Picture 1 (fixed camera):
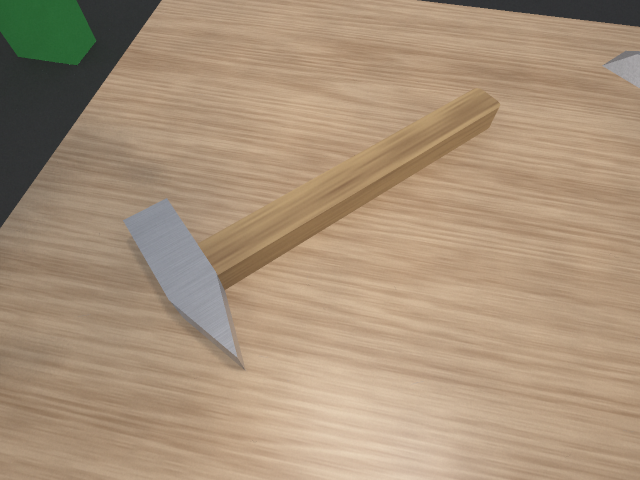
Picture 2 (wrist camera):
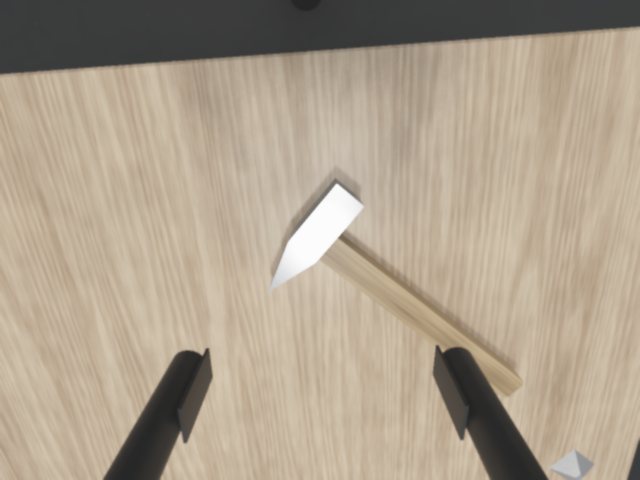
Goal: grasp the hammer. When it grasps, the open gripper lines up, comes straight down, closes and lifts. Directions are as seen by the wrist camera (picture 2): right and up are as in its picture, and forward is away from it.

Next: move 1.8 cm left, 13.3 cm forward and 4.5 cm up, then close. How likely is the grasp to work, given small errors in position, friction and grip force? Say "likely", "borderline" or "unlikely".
borderline
